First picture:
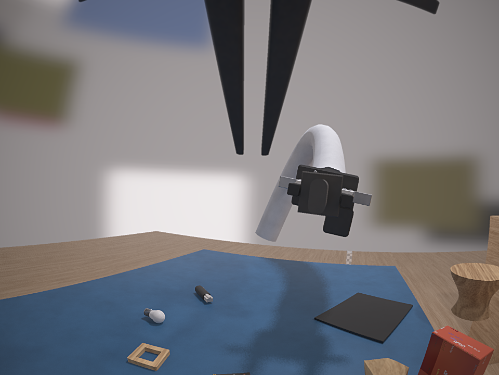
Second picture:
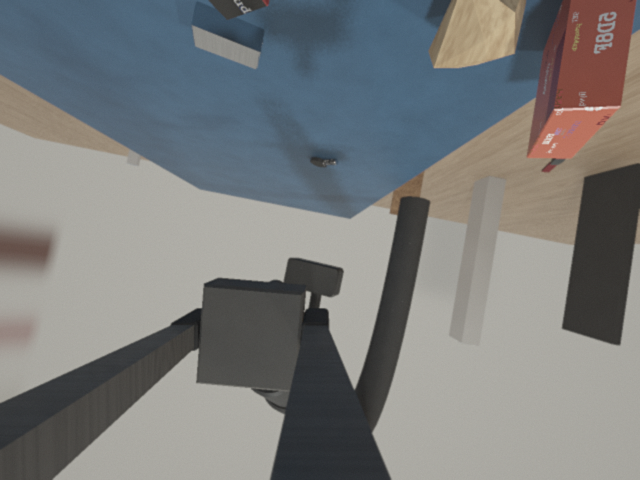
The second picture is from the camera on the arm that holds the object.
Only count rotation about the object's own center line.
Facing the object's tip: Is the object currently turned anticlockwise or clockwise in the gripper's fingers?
Anticlockwise
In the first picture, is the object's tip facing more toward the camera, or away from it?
Toward
